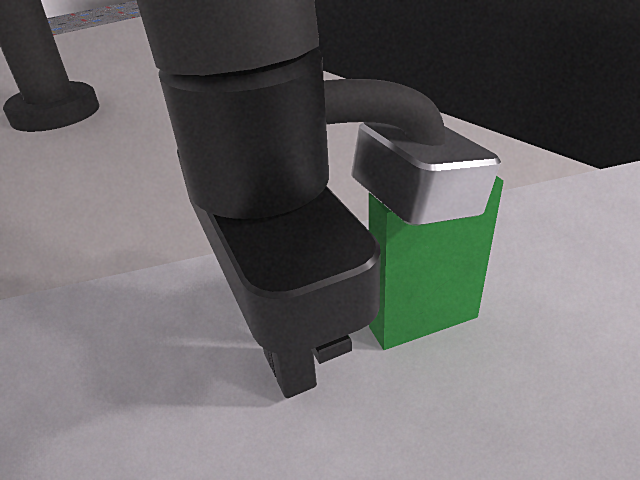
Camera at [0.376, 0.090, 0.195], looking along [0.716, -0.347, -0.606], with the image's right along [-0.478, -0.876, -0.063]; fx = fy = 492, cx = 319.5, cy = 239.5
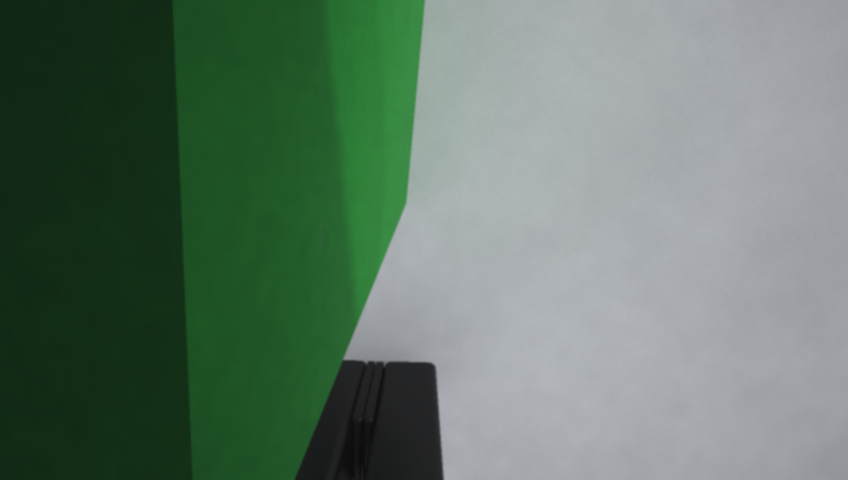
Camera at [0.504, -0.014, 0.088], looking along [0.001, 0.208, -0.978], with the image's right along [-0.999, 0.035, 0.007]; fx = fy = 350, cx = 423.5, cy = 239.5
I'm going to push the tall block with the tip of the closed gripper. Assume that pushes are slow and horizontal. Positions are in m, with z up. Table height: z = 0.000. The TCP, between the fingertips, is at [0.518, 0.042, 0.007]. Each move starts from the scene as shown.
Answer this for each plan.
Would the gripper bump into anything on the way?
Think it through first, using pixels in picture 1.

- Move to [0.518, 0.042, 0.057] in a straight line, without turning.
Path of the gripper's tip: [289, 368] to [277, 290]
Height above the table: 0.007 m to 0.057 m
Nothing is in the way.
Answer: No.

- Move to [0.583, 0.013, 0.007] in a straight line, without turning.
Path of the gripper's tip: [289, 368] to [286, 270]
Height above the table: 0.007 m to 0.007 m
Nothing is in the way.
Answer: No.

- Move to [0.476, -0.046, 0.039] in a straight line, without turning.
Path of the gripper's tip: [289, 368] to [506, 301]
Height above the table: 0.007 m to 0.039 m
After 0.040 m, a finger hits the tall block at [387, 238].
Answer: Yes.
